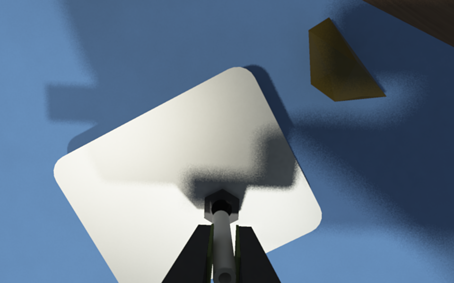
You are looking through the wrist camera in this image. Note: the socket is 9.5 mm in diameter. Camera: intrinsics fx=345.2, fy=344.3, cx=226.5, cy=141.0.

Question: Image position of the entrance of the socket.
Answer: (221, 209)
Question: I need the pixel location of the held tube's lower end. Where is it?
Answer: (220, 218)
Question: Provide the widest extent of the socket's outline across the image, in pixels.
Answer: 21 px
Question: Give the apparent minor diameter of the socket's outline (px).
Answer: 20 px
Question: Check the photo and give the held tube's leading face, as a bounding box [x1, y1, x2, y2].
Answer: [212, 210, 229, 226]
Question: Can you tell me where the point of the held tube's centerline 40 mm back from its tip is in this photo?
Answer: (224, 266)
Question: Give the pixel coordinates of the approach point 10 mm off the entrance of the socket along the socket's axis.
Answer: (221, 217)
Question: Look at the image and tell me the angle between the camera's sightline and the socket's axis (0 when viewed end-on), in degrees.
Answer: 20.2°
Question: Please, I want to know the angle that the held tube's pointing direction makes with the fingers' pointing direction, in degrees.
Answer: 3.2°
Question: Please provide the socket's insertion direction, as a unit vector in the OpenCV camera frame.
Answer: [0.01, -0.16, 0.99]
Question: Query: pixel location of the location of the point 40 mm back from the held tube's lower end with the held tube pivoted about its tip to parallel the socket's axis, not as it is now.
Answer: (217, 265)
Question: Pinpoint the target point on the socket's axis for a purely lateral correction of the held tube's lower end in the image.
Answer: (221, 214)
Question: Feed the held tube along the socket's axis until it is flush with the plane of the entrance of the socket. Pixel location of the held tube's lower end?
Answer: (221, 213)
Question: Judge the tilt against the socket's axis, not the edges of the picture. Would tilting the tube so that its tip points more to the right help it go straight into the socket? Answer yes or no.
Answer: yes
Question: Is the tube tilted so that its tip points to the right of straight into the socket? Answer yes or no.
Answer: no
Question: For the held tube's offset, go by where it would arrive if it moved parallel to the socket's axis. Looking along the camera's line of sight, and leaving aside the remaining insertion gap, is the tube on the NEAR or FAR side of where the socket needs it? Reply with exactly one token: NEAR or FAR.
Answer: FAR
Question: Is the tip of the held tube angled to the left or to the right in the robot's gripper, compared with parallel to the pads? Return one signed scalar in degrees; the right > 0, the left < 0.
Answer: -3.1
